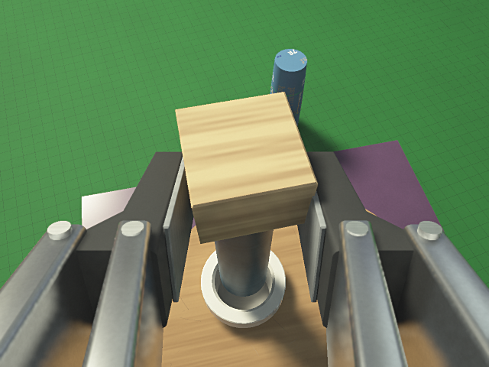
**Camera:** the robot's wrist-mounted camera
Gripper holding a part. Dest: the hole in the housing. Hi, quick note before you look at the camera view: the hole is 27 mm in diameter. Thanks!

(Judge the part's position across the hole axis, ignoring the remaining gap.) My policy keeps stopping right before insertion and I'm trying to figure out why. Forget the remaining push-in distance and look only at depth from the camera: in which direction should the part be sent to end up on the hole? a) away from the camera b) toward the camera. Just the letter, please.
b
